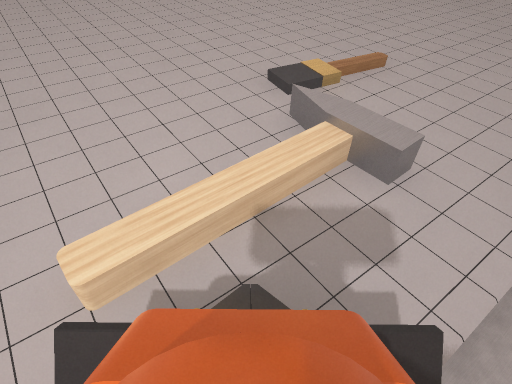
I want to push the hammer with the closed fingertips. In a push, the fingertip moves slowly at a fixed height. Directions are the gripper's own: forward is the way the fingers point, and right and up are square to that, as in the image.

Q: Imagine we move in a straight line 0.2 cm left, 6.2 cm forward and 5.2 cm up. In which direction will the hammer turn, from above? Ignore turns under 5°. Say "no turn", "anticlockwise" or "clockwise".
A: clockwise

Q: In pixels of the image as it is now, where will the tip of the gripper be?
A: (248, 185)

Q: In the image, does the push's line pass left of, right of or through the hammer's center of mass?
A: Left of it
